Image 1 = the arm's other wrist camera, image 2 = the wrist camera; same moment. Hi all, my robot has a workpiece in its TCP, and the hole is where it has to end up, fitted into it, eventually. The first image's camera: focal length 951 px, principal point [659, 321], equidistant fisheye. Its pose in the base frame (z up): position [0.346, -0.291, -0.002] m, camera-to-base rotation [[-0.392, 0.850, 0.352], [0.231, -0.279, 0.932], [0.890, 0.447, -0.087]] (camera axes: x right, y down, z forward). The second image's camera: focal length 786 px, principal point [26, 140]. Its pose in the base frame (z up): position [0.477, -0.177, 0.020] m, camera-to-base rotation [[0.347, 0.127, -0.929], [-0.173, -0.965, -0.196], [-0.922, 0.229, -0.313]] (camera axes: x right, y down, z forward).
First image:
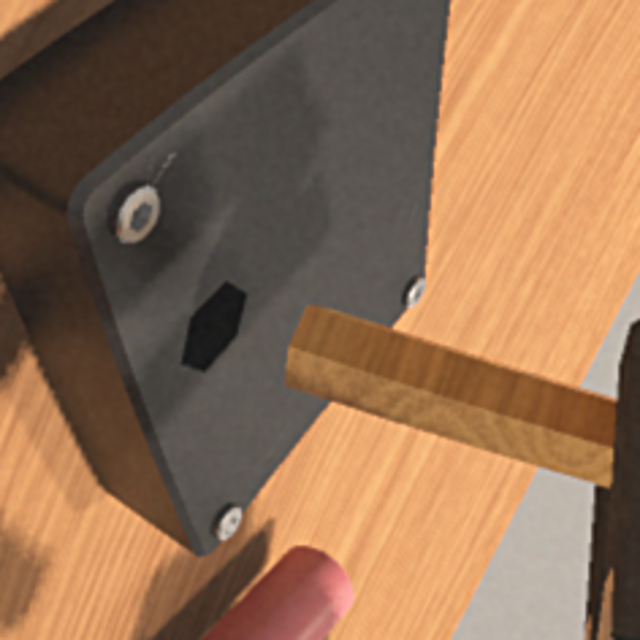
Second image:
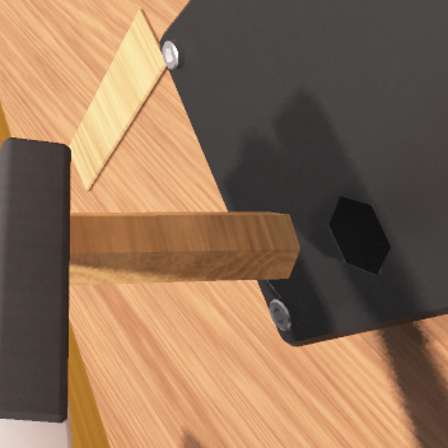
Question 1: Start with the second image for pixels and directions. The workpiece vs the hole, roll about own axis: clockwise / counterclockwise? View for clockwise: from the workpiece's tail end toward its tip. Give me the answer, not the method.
counterclockwise
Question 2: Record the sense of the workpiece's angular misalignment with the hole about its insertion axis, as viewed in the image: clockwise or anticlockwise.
anticlockwise
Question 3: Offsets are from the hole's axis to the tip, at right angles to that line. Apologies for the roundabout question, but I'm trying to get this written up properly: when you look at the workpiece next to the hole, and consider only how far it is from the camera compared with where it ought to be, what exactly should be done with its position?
Move it closer to the camera
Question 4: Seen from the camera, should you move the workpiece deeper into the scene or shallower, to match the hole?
Shallower
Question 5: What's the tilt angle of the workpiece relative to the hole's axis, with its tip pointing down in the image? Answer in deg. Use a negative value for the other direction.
14.6
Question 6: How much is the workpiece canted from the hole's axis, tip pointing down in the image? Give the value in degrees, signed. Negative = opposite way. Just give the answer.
14.6
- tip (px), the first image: [301, 344]
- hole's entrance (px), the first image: [214, 328]
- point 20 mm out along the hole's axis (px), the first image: [369, 420]
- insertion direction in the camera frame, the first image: [-0.89, -0.45, 0.09]
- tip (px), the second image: [278, 244]
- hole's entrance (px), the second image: [357, 235]
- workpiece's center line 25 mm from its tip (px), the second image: [101, 247]
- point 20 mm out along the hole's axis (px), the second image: [230, 278]
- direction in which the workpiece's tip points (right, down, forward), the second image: [0.96, 0.02, 0.28]
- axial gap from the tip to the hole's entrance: 10.2 mm
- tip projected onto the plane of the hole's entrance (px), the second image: [339, 224]
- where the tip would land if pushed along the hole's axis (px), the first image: [225, 299]
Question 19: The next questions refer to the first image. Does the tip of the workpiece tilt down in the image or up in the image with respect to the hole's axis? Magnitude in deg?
down, 11.5°
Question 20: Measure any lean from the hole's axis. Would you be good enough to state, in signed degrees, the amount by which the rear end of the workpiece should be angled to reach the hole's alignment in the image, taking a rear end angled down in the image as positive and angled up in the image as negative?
+11.5°
